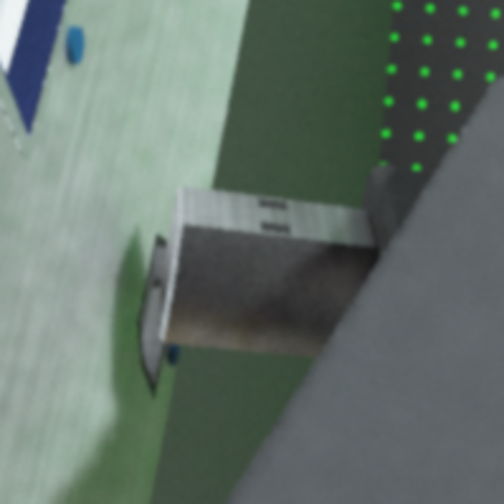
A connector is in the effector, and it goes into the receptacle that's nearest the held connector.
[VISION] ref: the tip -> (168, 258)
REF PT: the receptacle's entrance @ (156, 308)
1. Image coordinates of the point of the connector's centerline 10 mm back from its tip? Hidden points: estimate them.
(333, 277)
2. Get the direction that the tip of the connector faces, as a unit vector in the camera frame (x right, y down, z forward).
[-0.93, -0.14, -0.34]
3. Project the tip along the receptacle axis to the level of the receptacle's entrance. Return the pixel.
(125, 255)
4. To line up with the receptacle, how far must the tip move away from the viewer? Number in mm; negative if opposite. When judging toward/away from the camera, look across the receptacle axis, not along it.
10.2
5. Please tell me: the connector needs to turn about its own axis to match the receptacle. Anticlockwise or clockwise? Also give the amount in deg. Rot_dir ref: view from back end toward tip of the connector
36 deg anticlockwise
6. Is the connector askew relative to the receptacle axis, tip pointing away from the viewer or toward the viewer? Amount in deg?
15 deg toward
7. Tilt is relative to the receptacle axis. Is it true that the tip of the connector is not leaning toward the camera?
No
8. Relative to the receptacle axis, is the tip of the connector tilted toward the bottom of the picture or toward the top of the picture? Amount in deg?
3 deg up
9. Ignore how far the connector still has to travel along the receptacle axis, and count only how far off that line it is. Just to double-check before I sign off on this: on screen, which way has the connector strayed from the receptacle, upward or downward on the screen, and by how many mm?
Upward, 3.2 mm
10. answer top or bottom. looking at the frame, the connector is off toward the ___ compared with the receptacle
top
